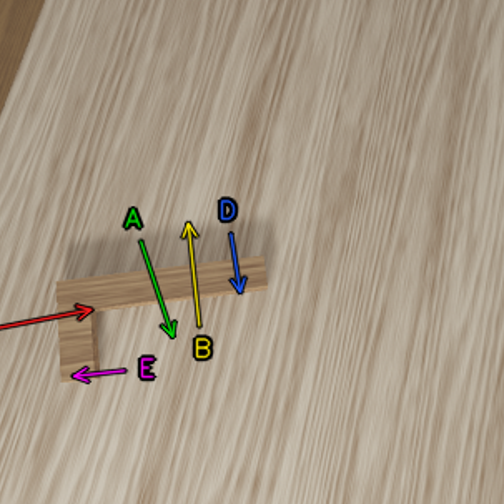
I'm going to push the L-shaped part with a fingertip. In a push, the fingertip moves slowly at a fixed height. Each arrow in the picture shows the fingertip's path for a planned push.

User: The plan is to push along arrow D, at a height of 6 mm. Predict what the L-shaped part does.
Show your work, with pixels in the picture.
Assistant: The push goes from [230, 233] to [240, 292].
In the picture, it goes mostly down.
The center of mass is at [143, 300].
The push's line passes right of the center of mass.
Pushing down, right of the center of mass, turns it clockwise.
Answer: It slides, and turns clockwise by about 20° (seen from above).
